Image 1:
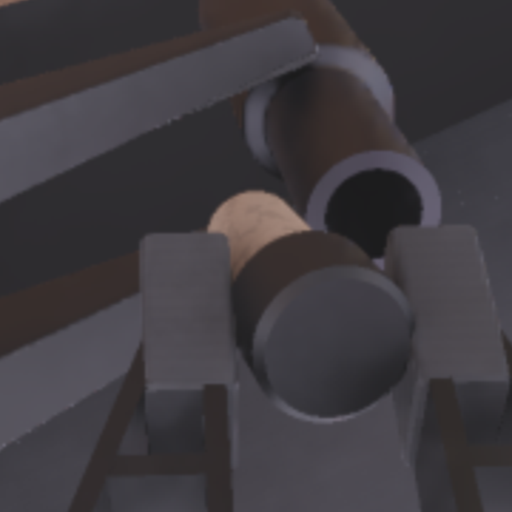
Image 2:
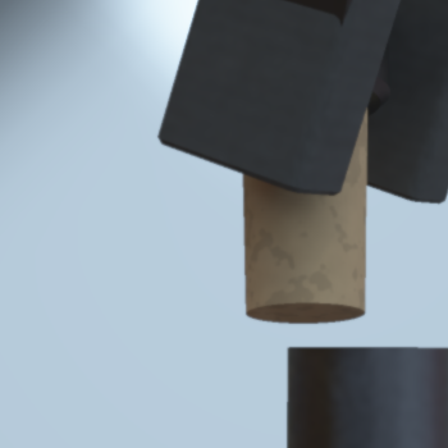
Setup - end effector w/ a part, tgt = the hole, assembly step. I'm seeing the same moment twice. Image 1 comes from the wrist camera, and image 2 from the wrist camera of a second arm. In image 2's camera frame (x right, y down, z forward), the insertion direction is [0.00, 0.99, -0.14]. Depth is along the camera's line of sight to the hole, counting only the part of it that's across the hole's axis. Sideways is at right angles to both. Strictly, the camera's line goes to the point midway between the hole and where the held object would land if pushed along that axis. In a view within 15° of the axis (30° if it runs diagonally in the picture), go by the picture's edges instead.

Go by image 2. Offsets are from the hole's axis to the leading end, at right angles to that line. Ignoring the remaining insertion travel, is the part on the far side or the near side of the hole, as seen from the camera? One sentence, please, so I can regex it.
It is on the near side.
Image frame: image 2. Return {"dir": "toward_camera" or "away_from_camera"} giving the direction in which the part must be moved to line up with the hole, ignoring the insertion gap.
{"dir": "away_from_camera"}
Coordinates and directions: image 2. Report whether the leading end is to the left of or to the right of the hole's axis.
Left
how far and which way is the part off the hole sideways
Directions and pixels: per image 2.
6 mm left
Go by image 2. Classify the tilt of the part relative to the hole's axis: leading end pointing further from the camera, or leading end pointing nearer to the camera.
Nearer
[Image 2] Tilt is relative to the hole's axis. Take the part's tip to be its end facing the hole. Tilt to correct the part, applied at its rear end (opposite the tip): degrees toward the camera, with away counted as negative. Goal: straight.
8°
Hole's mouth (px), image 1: [373, 214]
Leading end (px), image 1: [252, 235]
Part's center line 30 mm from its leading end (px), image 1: [328, 337]
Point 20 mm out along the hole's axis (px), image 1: [415, 287]
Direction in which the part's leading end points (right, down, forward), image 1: [-0.20, -0.30, 0.93]
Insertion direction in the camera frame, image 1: [-0.09, -0.37, 0.92]
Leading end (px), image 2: [305, 313]
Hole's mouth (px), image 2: [369, 347]
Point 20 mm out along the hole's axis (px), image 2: [369, 158]
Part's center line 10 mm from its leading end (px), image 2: [304, 210]
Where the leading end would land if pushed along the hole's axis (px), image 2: [305, 345]
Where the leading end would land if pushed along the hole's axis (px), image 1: [248, 225]
